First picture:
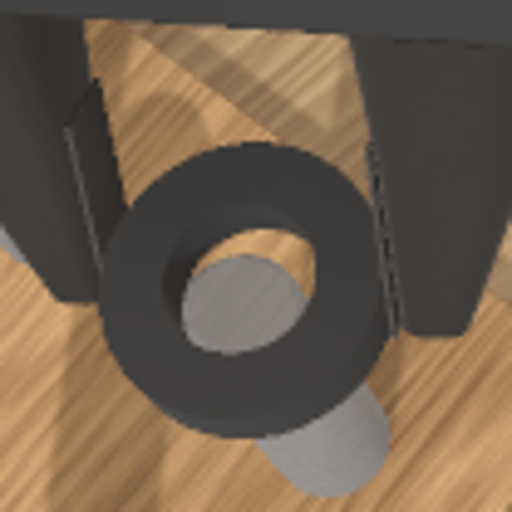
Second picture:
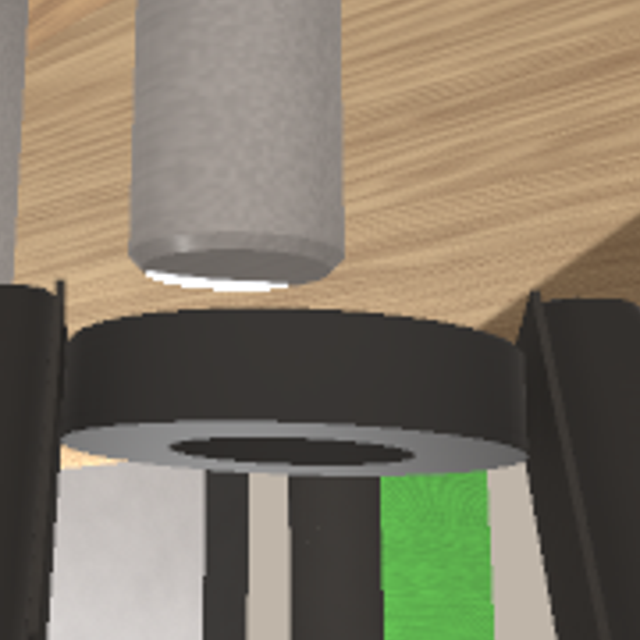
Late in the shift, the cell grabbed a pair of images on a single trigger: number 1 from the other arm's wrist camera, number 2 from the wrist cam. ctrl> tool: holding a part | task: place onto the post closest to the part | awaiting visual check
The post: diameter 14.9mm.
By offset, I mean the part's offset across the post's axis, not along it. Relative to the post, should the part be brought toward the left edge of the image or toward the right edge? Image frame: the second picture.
It should be brought toward the left edge.
